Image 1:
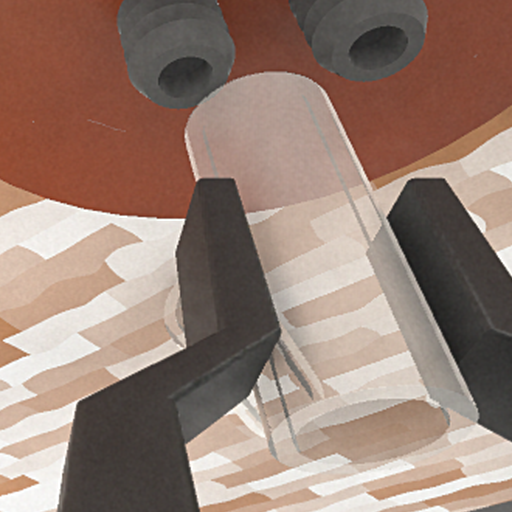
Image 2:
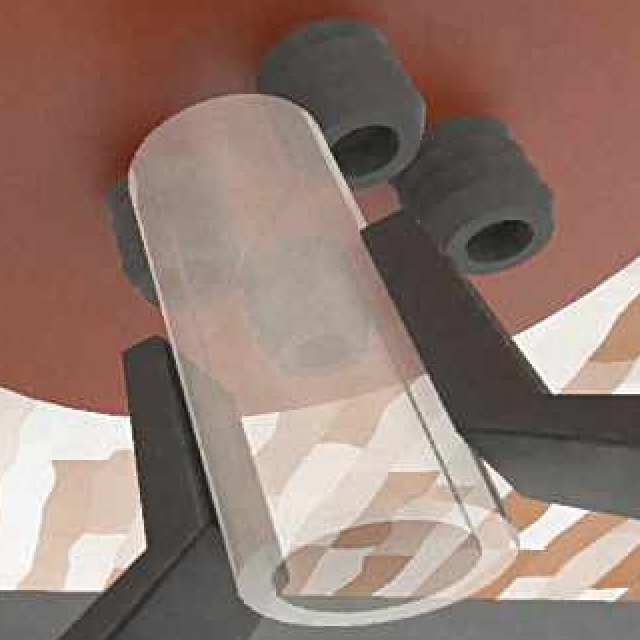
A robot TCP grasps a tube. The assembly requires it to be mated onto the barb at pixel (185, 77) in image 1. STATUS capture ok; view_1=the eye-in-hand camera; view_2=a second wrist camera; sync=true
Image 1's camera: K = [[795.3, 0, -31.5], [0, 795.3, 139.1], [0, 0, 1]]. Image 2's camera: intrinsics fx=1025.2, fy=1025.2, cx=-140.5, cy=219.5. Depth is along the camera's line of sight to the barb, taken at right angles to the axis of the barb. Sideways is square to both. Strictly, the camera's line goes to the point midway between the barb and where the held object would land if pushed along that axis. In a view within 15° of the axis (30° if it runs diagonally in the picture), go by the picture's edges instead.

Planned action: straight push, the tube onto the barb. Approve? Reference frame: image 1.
No. Move the tube 7.5 mm left and 13.9 mm to the near side. Then guide it straight on.
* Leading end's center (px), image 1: (256, 124)
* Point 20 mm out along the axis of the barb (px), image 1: (215, 178)
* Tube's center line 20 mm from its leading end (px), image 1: (293, 226)
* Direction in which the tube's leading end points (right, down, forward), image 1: [0.00, -0.71, 0.71]
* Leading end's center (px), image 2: (223, 166)
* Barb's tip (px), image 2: (363, 151)
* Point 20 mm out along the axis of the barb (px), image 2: (432, 282)
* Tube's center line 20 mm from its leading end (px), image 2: (272, 297)
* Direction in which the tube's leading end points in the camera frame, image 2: [0.00, -0.71, 0.71]
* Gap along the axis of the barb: 0.2 mm
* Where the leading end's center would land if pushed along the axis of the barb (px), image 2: (223, 165)
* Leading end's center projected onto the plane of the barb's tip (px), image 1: (256, 123)
